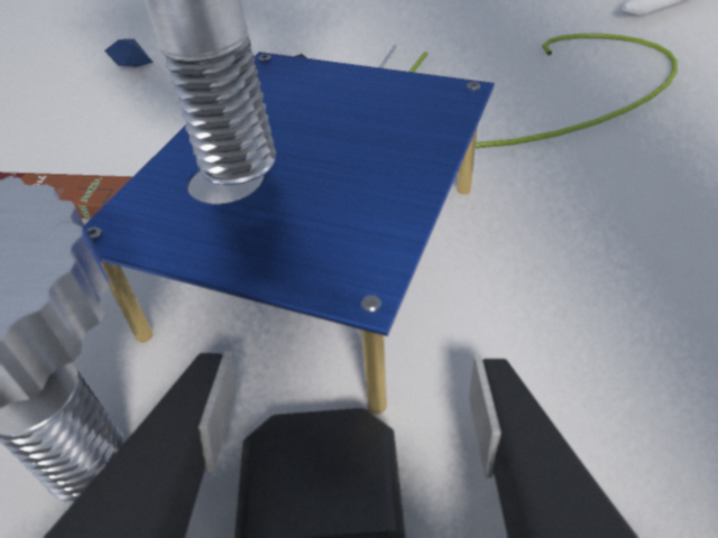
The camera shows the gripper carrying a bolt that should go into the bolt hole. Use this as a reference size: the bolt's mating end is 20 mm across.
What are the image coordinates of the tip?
[238, 164]

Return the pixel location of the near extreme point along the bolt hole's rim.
[230, 201]

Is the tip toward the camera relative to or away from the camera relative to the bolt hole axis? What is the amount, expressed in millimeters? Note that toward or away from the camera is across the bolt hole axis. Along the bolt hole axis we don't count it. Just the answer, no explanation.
toward, 2.4 mm

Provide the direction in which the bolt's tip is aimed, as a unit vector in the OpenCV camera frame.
[0.09, 0.71, 0.69]

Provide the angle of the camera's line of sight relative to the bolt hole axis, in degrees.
54°

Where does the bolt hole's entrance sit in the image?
[225, 178]

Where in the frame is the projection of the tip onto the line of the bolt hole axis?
[220, 162]

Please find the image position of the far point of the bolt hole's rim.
[220, 157]

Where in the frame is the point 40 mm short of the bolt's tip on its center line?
[195, 5]

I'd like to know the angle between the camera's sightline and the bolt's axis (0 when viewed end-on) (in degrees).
58°

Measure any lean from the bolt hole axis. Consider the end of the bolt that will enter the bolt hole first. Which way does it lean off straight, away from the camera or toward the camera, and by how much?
Toward the camera, 2°

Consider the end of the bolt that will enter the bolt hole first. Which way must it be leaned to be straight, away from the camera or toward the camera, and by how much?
Away from the camera, 2°

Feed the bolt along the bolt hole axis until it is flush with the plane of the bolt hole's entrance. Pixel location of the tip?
[242, 180]

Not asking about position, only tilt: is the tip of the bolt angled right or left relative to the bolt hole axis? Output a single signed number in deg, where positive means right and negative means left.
1

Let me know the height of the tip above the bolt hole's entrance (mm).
5.2 mm

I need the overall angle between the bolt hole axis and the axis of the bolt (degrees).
3°
